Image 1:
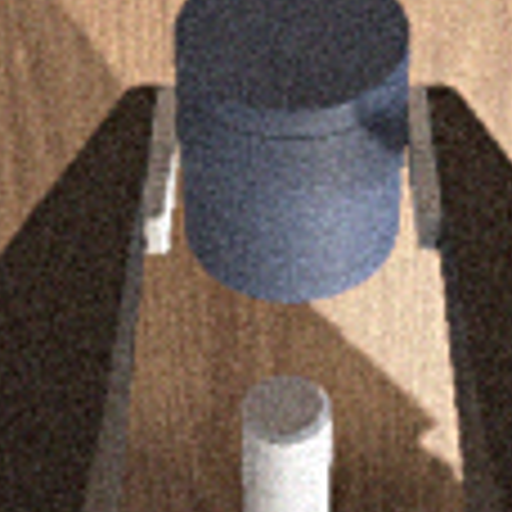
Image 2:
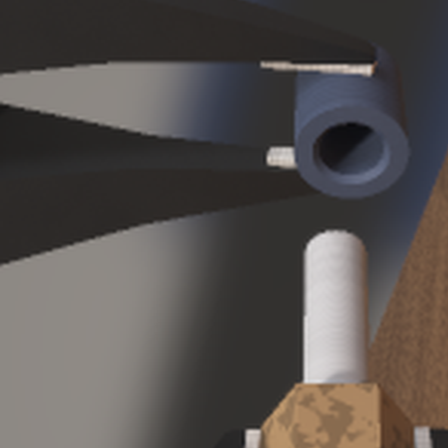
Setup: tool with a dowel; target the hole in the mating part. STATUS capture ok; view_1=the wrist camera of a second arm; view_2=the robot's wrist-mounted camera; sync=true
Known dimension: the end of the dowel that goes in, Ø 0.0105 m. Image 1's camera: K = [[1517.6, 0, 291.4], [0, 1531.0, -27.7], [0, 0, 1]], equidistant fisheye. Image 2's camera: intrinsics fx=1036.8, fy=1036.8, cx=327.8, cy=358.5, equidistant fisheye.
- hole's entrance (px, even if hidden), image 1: (291, 221)
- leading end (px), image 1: (285, 404)
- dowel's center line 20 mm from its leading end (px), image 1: (286, 498)
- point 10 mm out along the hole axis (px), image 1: (291, 284)
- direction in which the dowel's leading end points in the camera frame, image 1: [0.00, -0.80, -0.60]
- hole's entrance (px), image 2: (351, 153)
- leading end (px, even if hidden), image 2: (335, 250)
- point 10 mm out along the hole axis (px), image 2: (352, 185)
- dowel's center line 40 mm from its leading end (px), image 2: (337, 431)
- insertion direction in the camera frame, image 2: [0.00, -0.74, 0.67]
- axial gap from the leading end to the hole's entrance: 0.0272 m
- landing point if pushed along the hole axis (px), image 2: (334, 156)
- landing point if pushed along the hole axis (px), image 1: (284, 244)
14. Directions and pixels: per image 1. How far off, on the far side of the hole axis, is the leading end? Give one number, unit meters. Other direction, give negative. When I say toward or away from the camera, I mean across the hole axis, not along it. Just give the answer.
-0.0032
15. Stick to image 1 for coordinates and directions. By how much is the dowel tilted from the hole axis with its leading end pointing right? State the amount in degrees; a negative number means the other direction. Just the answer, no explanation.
0.0
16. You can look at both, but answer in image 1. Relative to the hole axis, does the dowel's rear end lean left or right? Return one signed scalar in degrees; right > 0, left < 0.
0.0
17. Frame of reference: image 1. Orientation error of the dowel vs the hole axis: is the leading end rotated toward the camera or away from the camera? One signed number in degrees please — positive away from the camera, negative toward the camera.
0.0
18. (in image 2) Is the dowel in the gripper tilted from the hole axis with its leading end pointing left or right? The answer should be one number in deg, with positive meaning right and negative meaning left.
0.0
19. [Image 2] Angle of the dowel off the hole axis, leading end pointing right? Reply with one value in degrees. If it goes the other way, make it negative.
0.0
